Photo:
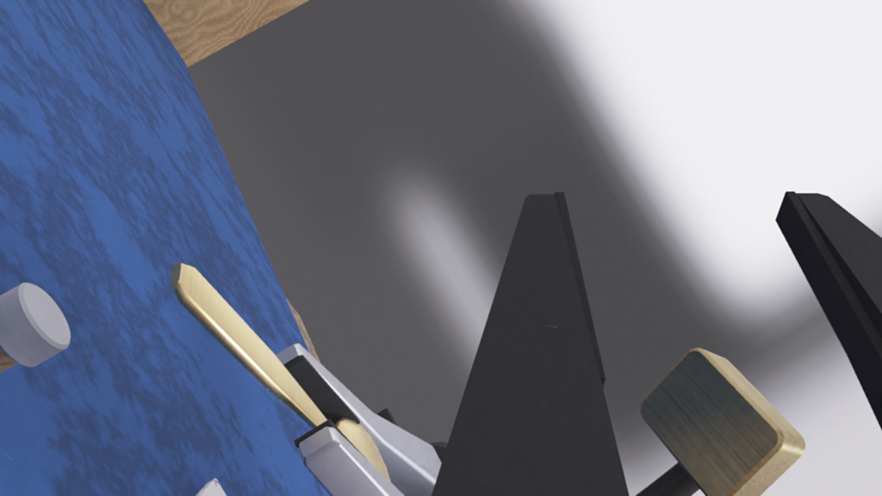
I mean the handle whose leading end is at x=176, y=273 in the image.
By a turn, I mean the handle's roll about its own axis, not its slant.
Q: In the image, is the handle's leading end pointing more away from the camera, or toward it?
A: toward
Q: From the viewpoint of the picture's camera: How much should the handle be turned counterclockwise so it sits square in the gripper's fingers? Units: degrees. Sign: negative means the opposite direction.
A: 18
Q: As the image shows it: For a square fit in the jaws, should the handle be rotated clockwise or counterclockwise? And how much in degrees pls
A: counterclockwise, 18°
